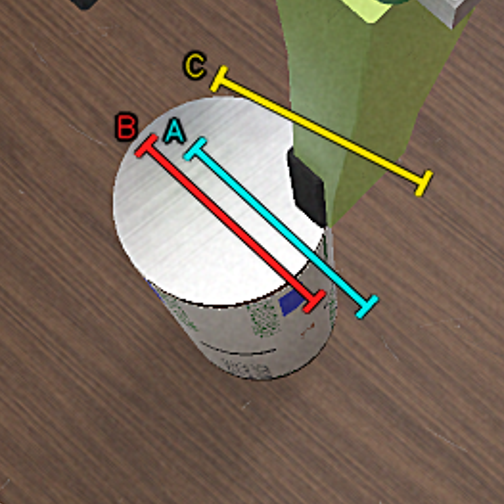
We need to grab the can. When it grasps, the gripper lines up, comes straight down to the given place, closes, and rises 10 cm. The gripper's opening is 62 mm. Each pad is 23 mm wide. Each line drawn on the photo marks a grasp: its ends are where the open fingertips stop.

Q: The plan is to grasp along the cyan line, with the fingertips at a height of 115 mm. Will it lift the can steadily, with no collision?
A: No.
